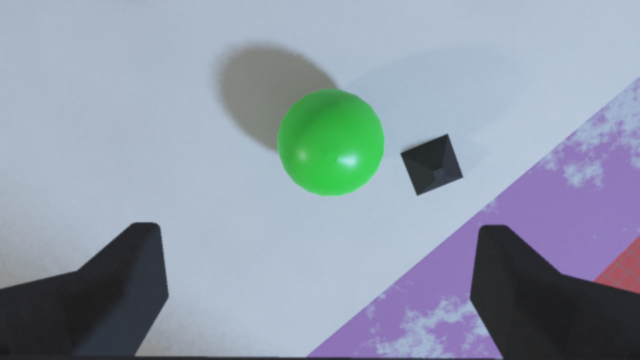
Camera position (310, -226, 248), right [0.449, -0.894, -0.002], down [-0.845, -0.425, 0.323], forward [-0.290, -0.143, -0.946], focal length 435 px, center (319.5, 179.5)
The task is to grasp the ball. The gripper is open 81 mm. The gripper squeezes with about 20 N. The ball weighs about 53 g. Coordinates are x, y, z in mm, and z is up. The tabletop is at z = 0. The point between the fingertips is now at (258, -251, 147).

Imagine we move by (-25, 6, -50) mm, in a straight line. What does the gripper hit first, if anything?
Nothing

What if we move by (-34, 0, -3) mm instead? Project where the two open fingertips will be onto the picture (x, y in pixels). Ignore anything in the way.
(128, 349) and (405, 351)

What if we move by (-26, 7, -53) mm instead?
(170, 240) and (376, 241)

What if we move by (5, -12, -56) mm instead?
(248, 193) and (459, 194)
